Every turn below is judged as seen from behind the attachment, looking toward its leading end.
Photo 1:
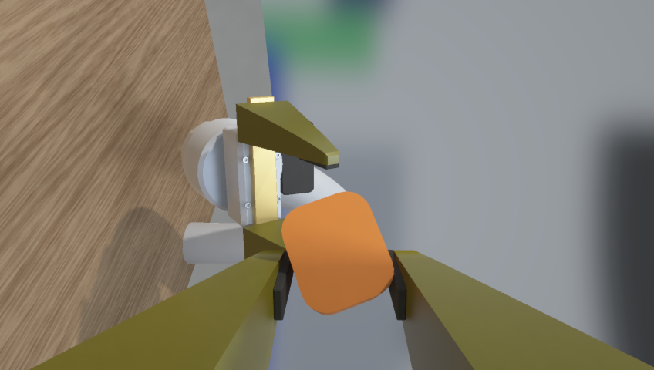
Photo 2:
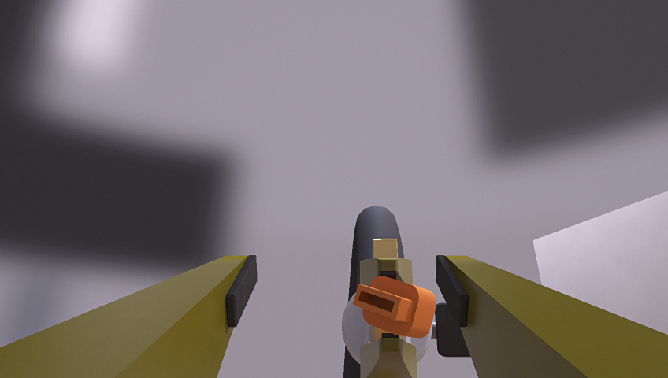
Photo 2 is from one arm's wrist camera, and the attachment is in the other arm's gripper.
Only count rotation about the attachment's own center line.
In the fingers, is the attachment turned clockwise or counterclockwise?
Counterclockwise
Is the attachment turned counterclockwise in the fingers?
Yes
